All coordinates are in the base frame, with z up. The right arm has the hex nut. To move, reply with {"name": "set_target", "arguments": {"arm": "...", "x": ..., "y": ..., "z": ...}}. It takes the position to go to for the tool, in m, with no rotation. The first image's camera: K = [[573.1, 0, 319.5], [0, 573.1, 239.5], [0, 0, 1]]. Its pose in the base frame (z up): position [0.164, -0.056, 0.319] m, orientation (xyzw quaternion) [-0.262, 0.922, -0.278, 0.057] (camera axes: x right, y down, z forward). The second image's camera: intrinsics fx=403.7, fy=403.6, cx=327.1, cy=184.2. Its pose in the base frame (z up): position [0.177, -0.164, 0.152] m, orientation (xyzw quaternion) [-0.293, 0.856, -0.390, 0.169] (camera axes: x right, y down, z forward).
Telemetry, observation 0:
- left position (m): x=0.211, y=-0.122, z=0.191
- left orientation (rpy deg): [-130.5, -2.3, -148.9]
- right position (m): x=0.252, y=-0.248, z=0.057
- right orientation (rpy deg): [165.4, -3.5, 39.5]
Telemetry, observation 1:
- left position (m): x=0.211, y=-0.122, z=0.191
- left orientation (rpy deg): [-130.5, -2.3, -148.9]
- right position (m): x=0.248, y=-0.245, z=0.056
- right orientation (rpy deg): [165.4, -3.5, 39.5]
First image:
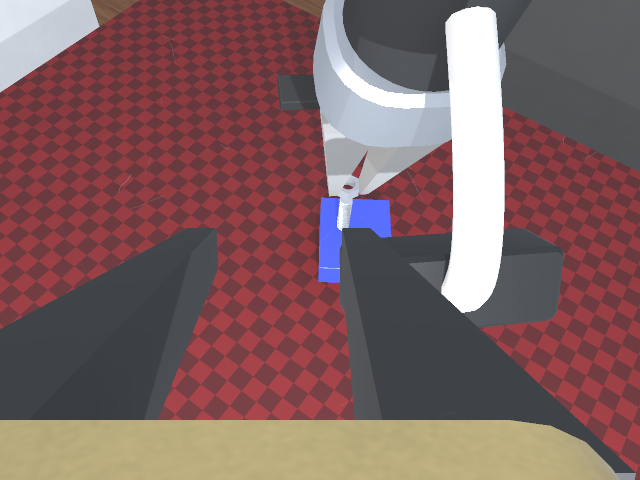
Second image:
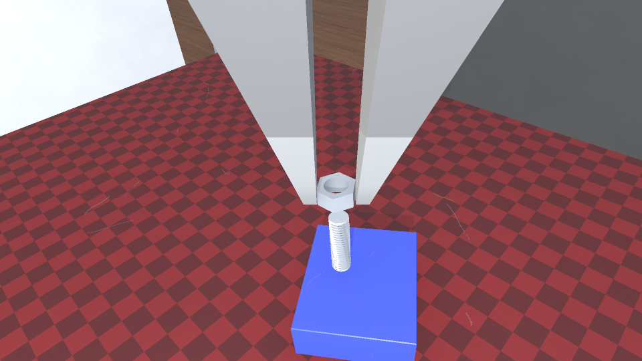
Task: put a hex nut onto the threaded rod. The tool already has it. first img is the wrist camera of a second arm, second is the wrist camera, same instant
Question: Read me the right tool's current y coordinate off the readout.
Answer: -0.245 m
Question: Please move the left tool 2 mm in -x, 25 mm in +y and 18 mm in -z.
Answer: {"name": "set_target", "arguments": {"arm": "left", "x": 0.209, "y": -0.097, "z": 0.173}}
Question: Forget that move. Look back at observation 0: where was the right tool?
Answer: x=0.252, y=-0.248, z=0.057
